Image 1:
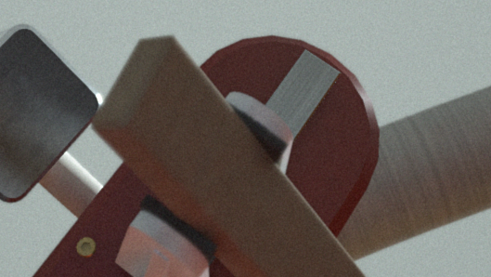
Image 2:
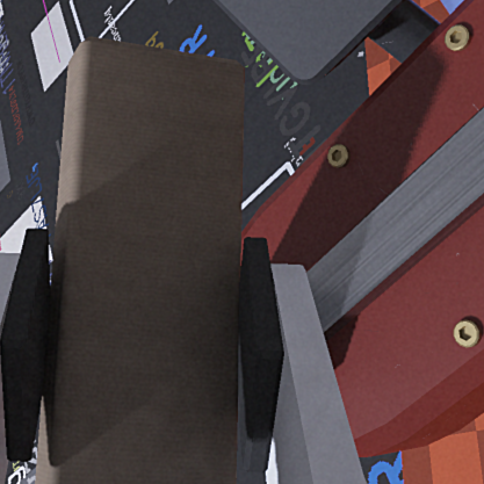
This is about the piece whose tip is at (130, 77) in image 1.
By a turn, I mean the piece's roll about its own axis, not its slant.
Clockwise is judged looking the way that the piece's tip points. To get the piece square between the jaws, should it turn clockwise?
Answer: no
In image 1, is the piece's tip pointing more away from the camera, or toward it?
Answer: toward
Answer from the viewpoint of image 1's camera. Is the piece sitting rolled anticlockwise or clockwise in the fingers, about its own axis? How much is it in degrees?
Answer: anticlockwise, 16 degrees
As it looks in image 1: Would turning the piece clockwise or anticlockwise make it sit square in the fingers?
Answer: clockwise
